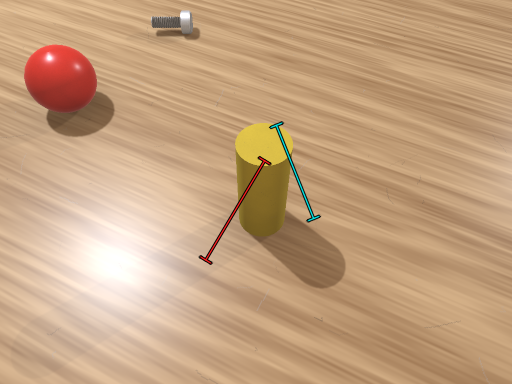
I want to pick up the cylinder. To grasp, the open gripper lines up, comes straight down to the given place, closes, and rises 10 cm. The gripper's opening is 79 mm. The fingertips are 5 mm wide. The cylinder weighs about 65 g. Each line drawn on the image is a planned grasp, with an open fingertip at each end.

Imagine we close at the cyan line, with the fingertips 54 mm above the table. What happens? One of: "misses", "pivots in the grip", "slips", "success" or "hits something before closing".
slips
